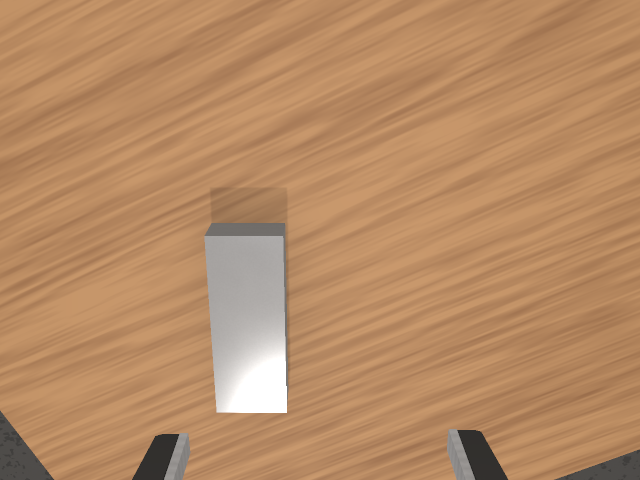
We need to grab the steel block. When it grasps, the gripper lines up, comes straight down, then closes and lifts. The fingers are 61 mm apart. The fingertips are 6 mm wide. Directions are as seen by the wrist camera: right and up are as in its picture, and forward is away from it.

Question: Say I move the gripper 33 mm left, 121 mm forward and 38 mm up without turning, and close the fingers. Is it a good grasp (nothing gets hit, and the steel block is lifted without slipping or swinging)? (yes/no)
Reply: yes
